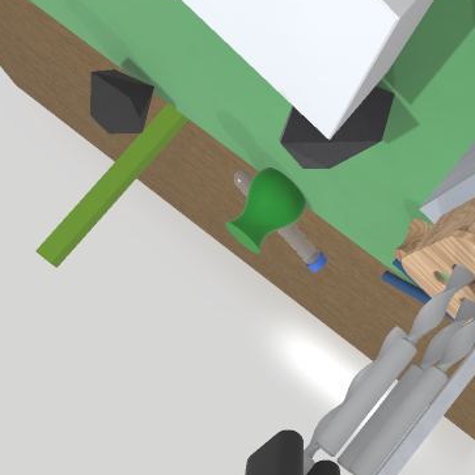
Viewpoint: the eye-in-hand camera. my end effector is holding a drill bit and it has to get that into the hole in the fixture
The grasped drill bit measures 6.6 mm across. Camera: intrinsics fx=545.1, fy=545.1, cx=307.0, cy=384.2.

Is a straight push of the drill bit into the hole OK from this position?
Yes. It's lined up and straight, so push it straight in.
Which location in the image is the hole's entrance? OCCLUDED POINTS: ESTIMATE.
[443, 280]
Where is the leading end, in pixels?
[403, 333]
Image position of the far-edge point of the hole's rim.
[440, 284]
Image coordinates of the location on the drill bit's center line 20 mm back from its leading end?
[362, 385]
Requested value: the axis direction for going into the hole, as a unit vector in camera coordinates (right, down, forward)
[0.63, -0.77, 0.09]
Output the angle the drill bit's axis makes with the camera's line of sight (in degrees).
74
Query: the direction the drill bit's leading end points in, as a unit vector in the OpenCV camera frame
[0.62, -0.78, 0.09]
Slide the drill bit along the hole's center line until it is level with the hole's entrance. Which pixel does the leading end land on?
[444, 280]
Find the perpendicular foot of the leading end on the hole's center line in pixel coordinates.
[402, 332]
